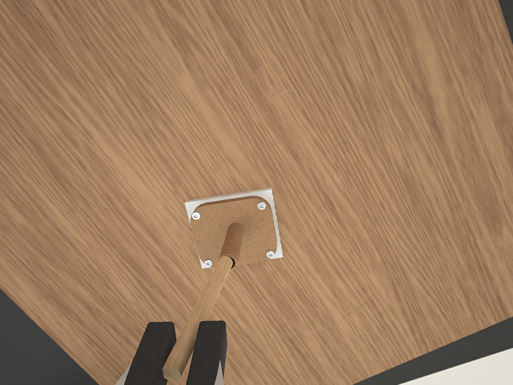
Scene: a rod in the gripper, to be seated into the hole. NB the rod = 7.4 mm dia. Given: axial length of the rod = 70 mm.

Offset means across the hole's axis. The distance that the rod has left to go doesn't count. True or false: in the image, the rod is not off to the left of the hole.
False
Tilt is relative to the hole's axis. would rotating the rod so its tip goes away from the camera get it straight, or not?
yes
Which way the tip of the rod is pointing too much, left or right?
It points too much to the right.
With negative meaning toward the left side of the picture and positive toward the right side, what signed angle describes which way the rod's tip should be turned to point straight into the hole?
-7.5°
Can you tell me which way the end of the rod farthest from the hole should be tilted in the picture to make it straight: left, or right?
Right
